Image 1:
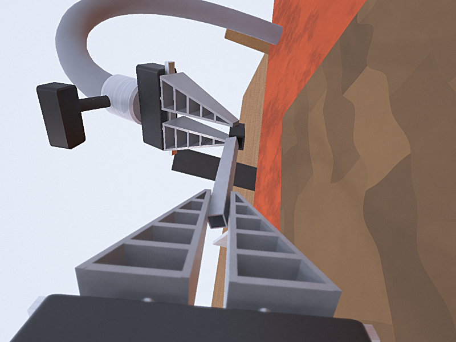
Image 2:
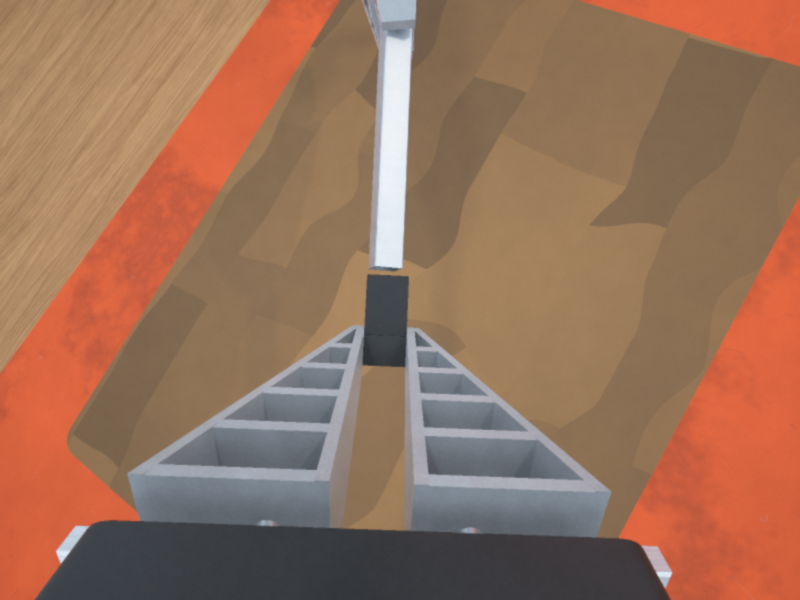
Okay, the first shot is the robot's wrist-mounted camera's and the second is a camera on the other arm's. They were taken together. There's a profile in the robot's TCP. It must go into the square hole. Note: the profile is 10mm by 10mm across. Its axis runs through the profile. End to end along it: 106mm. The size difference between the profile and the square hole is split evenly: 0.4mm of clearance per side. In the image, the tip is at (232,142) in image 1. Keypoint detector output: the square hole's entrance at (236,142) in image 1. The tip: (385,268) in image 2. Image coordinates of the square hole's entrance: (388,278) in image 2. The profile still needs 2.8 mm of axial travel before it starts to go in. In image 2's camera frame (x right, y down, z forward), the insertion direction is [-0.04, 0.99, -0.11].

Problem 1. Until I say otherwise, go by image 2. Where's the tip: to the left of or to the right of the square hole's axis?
left

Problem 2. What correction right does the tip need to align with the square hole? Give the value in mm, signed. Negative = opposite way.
1.3

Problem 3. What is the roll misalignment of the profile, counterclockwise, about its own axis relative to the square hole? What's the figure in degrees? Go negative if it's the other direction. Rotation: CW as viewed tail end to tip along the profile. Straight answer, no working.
17.6

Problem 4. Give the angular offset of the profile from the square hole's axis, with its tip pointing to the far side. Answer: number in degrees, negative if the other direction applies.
2.9

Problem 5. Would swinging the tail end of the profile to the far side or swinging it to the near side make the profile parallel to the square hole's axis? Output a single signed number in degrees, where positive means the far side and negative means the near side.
2.9

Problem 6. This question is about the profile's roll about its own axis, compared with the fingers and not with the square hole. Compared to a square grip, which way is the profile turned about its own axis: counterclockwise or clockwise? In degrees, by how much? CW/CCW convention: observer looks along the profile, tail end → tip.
counterclockwise, 17.6°

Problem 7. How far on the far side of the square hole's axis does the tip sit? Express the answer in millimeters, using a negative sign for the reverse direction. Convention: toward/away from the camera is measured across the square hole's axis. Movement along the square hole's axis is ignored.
-3.7

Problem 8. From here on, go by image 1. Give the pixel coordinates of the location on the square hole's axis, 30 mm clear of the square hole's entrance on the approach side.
(235,158)

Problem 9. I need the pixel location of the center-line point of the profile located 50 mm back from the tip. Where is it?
(226,170)

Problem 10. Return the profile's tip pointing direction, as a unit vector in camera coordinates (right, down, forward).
[0.09, -0.51, 0.85]

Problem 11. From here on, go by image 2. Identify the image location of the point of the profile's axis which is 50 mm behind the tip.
(391,132)

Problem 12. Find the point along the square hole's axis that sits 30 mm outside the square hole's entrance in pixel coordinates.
(392,198)

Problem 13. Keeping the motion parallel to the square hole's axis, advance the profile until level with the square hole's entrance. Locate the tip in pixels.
(384,276)

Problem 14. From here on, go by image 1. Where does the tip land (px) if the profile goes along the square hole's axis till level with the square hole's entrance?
(232,141)
